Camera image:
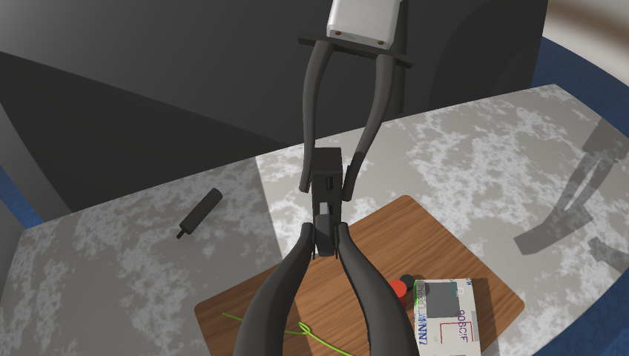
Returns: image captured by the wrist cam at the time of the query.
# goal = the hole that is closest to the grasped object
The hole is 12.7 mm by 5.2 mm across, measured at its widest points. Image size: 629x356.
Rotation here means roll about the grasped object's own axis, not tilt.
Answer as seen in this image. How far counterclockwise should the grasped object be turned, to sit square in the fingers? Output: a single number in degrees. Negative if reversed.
-8
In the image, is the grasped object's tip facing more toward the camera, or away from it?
away
